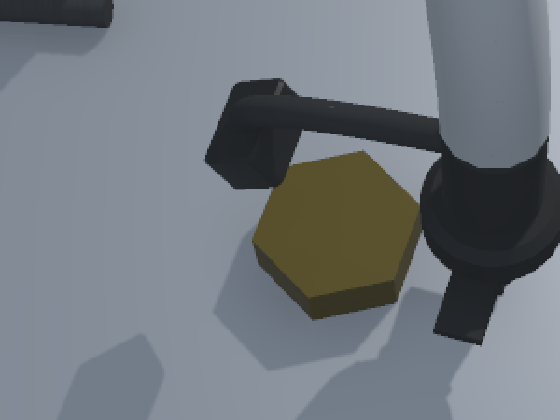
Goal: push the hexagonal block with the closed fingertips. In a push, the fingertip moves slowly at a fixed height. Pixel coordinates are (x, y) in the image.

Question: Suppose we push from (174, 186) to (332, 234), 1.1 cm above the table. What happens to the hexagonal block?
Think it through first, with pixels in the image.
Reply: In the image, it goes mostly right.
The center of mass is at (338, 235).
The push's line passes through the center of mass.
Pushing right, through the center of mass, slides it with almost no turn.
Answer: It slides along with almost no turn.
